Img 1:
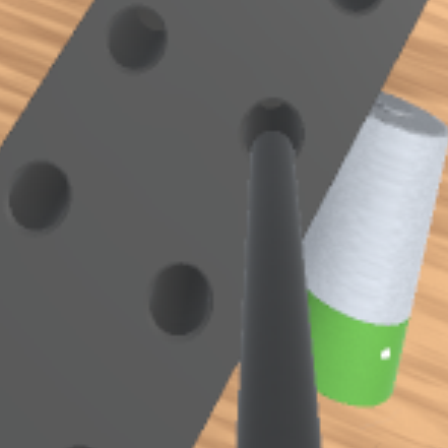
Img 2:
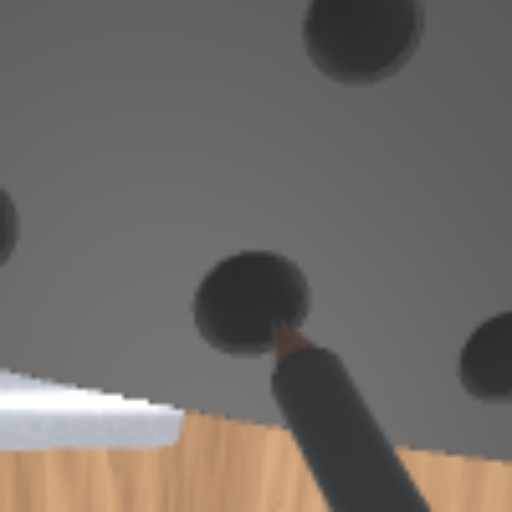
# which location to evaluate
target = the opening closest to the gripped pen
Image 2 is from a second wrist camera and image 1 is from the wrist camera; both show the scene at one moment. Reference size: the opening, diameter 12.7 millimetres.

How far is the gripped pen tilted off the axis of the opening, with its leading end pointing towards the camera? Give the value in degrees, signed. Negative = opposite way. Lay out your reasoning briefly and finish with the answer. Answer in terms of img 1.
If it were straight, the gripped pen would be seen about 17° from end-on
It's seen about 18° from end-on
Its back end leans 18 - 17 = 1° further from the camera, so its leading end points nearer to the camera
Answer: 1

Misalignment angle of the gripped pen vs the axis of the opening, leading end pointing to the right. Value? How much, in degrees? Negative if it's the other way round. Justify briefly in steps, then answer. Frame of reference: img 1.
Leading end at (271, 132)
50 mm back along its center line: (274, 251)
If it were straight, that would be at (273, 251)
The difference has a component of 0.9 px to the right
At about 6.7 px/mm, that's 0.9 / 6.7 = 0.1 mm
Its back end leans asin(0.1 / 50) = 0° that way
Answer: 0

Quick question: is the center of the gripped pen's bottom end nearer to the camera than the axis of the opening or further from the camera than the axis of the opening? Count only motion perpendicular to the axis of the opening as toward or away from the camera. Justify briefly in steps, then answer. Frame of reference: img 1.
Img 1: leading end at (271, 132), opening at (271, 134)
Img 2: leading end at (278, 321), opening at (252, 304)
Let g be the gap along the axis, d the offset away from img 1's camera, and s the offset to the right in img 1
s ≈ 0.0 mm
In img 1 it looks -0.3 mm out along the axis: 0.3 g + 0.95 d = -0.3
In img 2 it looks 3.0 mm out along the axis: 0.55 g - 0.13 d + 0.83 s = 3.0
Solving: g = 5.0 mm, d = -1.9 mm
Answer: nearer
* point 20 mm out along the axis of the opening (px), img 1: (272, 170)
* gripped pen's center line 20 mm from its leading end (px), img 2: (329, 420)
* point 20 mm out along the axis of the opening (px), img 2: (299, 398)
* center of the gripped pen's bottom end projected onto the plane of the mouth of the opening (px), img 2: (267, 299)
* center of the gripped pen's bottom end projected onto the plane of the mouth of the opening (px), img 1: (271, 124)
